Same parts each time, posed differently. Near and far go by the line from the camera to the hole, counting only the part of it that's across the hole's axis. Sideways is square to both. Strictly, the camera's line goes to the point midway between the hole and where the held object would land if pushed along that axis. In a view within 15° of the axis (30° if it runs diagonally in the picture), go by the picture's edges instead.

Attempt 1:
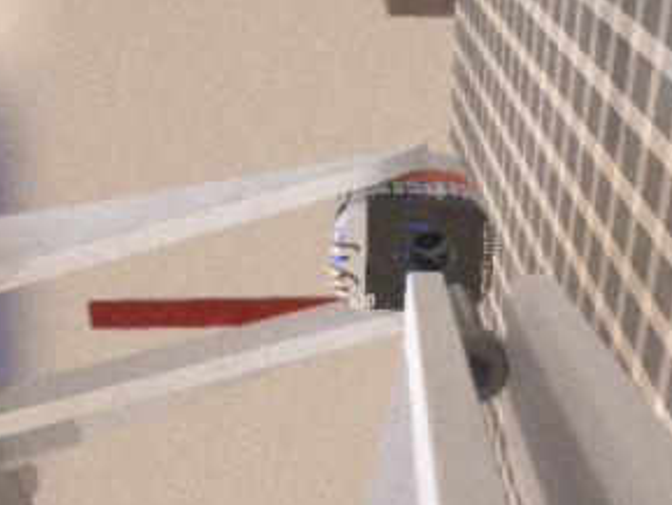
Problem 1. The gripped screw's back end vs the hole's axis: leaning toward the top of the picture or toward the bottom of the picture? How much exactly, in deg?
0 deg
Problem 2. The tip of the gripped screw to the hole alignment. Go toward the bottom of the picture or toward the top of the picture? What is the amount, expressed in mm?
up, 0.3 mm
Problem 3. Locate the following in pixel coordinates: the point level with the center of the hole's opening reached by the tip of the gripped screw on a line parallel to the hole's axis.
[442, 254]
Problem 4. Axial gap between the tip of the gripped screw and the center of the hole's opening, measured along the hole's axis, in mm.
Unclear when looking along the axis: probably 20 to 39 mm. A side view would help.

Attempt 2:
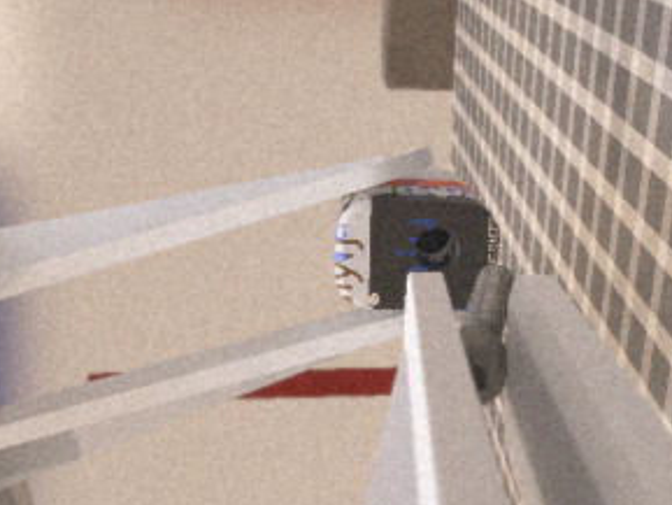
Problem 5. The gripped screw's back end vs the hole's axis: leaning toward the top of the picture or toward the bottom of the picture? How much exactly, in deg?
down, 12 deg
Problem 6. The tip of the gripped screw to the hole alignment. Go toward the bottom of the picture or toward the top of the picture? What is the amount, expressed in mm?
0.0 mm
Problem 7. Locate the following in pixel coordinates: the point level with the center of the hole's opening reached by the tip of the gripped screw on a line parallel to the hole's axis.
[477, 249]
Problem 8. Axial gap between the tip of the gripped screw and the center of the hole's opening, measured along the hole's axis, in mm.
Unclear when looking along the axis: probably 19 to 38 mm. A side view would help.

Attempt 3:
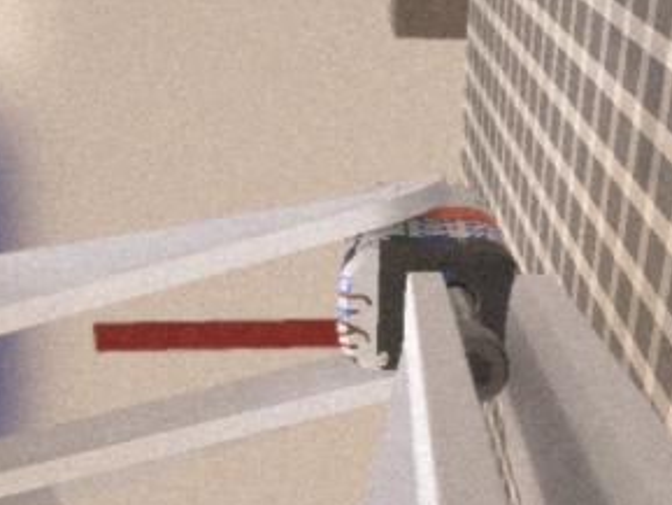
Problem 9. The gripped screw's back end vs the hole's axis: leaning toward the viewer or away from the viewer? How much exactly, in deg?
0 deg
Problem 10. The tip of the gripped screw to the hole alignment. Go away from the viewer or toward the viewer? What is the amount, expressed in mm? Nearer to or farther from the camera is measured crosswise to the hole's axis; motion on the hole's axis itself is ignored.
away, 0.7 mm
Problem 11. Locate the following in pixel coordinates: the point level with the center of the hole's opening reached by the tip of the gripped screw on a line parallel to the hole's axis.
[453, 301]
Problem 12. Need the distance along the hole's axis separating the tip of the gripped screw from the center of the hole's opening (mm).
2.5 mm

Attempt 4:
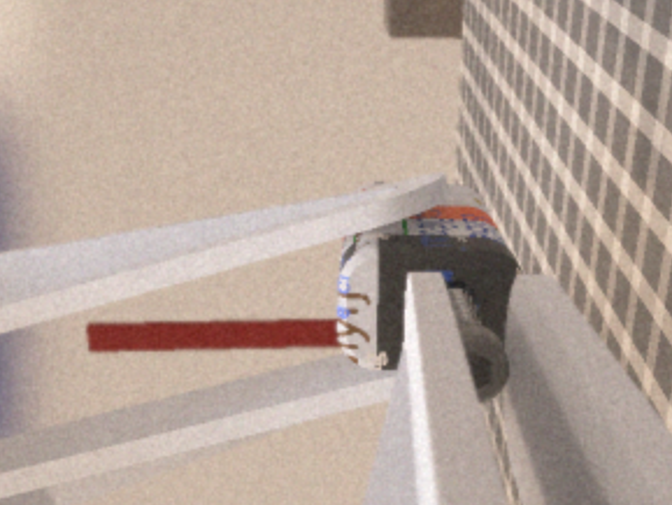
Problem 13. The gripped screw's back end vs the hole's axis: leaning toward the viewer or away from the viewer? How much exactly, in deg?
0 deg
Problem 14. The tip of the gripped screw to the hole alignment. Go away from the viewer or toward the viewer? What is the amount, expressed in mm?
away, 0.1 mm
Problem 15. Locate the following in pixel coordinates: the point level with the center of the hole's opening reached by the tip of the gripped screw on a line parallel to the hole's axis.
[453, 304]
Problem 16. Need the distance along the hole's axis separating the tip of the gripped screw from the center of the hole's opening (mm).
1.1 mm

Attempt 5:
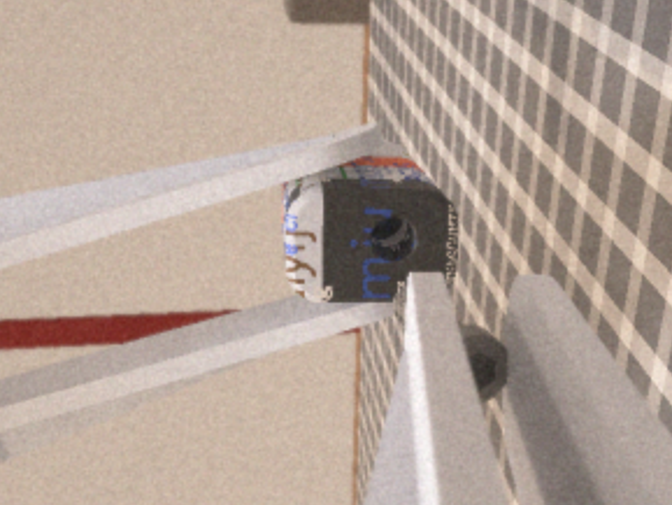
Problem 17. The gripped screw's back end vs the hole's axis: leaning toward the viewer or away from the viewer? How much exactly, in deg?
away, 4 deg
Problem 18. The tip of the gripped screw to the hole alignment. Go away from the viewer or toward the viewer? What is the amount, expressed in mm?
toward, 5.0 mm
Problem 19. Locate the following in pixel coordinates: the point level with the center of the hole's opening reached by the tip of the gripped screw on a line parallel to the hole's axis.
[395, 271]
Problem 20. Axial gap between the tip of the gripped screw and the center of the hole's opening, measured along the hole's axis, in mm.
Unclear when looking along the axis: probably 10 to 29 mm. A side view would help.

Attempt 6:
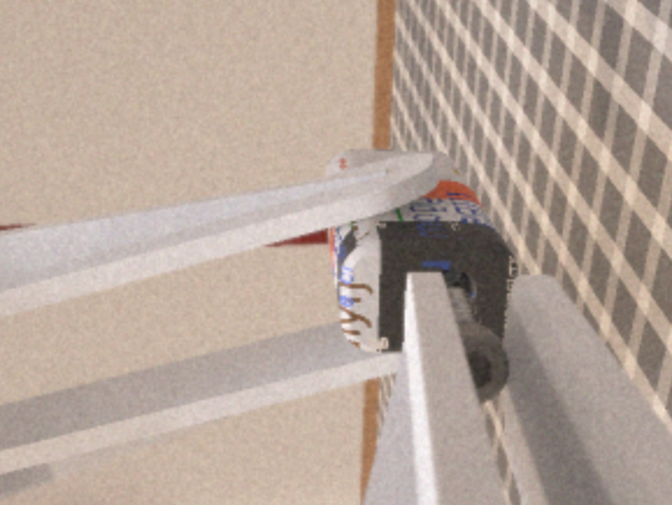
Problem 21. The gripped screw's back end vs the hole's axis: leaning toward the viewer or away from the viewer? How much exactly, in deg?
toward, 7 deg
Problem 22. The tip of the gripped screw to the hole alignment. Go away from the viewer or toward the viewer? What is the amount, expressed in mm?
away, 2.1 mm
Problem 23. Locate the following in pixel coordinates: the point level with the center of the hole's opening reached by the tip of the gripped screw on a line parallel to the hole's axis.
[444, 281]
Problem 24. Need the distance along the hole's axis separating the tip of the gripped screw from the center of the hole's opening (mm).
10.2 mm

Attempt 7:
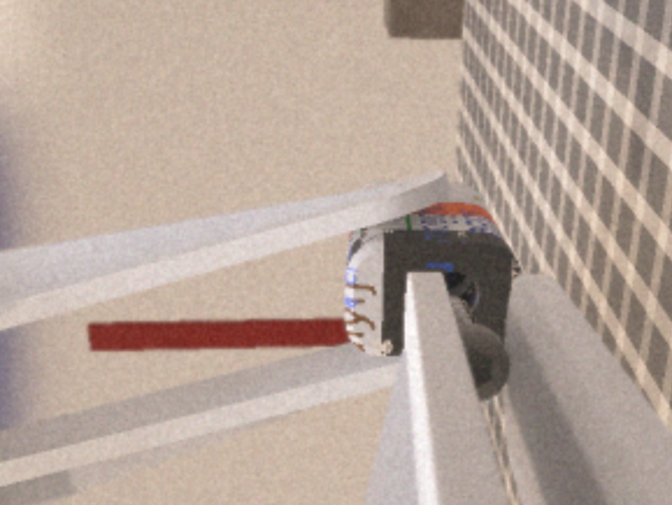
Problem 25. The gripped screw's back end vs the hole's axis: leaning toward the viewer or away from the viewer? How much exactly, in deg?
toward, 3 deg
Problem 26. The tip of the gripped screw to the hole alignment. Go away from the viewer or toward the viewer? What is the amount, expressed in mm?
away, 0.4 mm
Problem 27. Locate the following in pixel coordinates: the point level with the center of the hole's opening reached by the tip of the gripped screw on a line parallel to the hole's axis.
[446, 294]
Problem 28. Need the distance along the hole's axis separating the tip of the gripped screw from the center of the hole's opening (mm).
11.6 mm

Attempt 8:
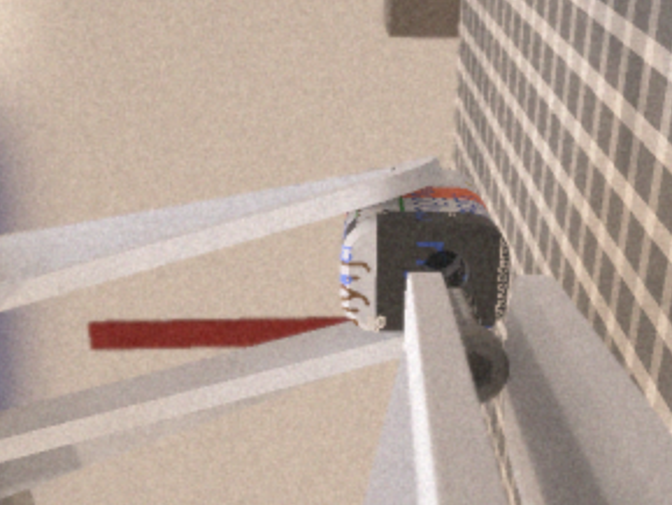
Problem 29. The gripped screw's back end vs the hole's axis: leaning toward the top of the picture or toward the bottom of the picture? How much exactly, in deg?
0 deg
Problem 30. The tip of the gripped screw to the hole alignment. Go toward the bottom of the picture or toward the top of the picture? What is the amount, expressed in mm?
0.0 mm
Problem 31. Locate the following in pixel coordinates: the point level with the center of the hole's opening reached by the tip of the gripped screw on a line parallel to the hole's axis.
[444, 272]
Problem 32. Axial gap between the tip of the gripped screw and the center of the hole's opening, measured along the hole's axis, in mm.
Unclear when looking along the axis: probably 12 to 30 mm. A side view would help.
